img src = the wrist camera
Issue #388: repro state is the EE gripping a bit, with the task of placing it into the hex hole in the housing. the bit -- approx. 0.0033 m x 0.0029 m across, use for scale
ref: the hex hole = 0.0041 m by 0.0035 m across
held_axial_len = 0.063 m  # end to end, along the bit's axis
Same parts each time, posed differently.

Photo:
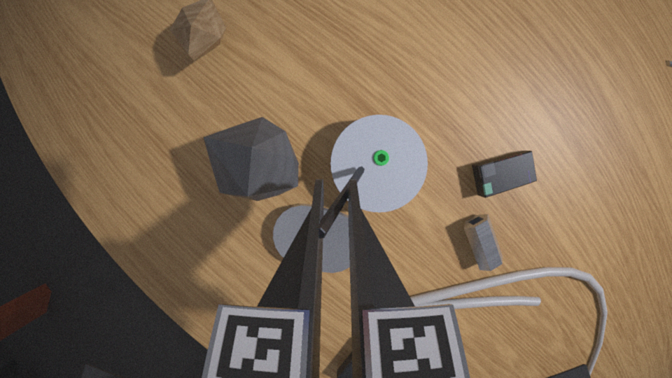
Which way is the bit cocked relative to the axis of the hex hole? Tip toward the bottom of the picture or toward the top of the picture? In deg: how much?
up, 11 degrees

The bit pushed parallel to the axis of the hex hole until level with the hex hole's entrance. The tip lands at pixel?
(361,169)

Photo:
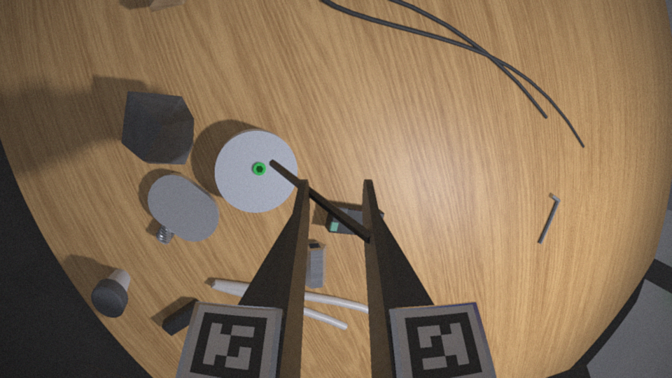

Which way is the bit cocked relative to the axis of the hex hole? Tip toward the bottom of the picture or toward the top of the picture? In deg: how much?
up, 10 degrees

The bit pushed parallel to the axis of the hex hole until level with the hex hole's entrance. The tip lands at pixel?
(267,152)

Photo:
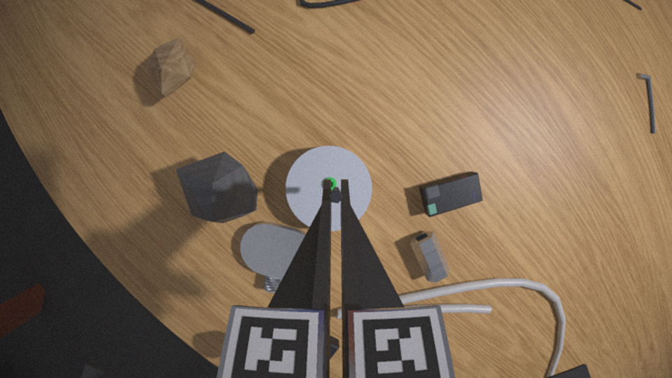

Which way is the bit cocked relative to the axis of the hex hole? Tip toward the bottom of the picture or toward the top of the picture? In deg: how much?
down, 7 degrees

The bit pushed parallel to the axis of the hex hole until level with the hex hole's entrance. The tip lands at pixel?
(336,184)
